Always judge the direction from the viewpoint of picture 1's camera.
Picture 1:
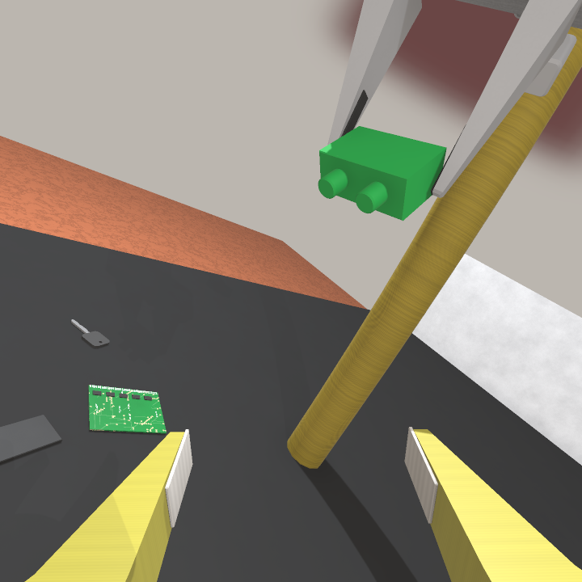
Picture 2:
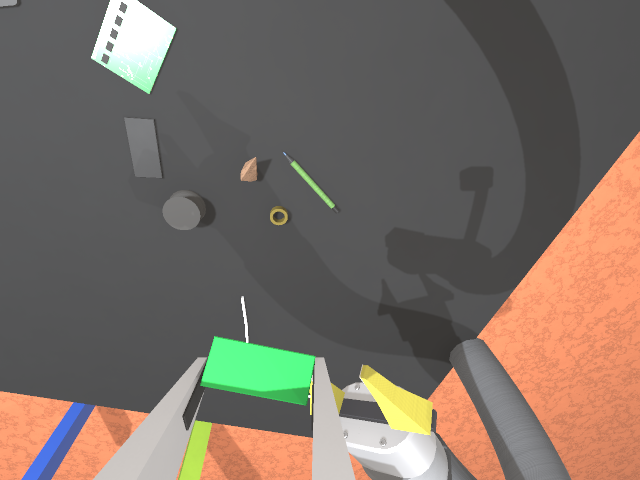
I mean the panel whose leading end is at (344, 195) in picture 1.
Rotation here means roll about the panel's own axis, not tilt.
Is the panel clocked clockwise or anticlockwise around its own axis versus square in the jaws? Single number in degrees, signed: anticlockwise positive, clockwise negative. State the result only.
+10
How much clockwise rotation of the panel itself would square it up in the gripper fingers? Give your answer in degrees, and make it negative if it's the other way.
+10
